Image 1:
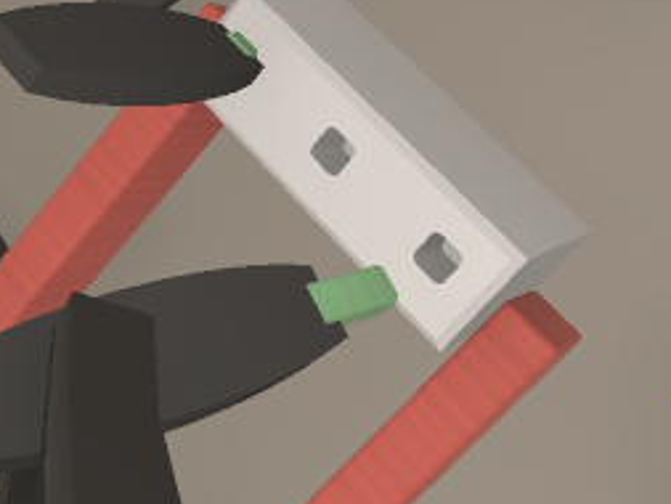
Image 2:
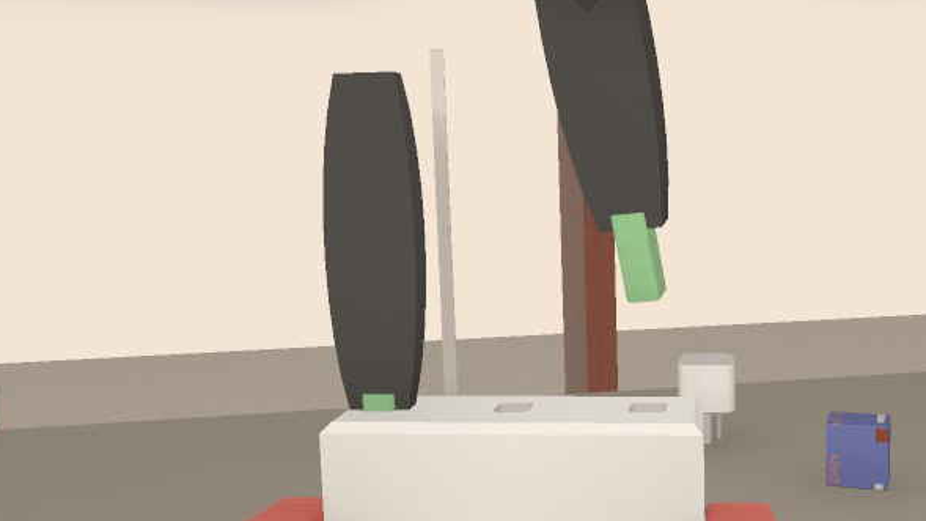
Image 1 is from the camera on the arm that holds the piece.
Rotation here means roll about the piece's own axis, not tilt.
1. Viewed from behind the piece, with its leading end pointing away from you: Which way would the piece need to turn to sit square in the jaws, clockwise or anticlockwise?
anticlockwise
